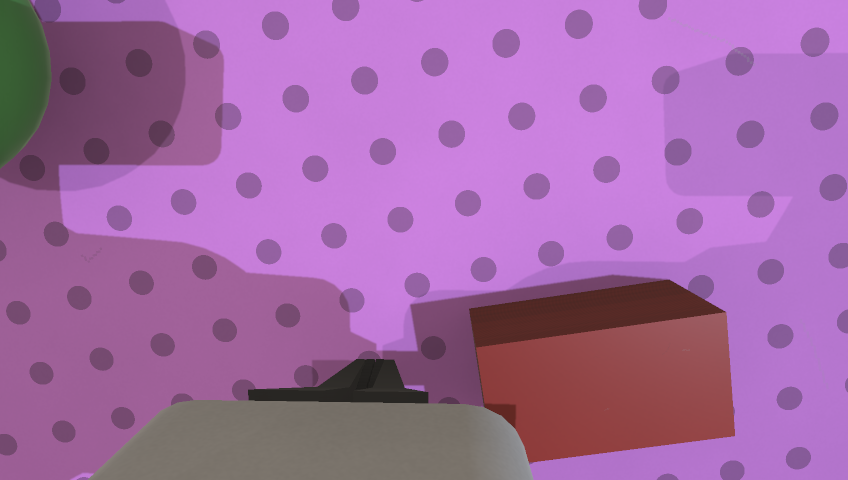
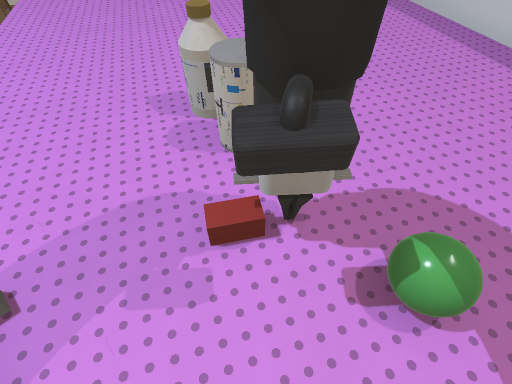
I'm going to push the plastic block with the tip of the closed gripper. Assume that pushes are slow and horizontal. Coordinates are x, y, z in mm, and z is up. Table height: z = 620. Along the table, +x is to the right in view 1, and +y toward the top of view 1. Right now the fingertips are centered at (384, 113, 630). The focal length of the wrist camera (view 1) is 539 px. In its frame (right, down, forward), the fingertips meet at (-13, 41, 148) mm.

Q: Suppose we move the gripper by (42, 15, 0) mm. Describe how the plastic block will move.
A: It slides, and turns clockwise by about 10° (seen from above).
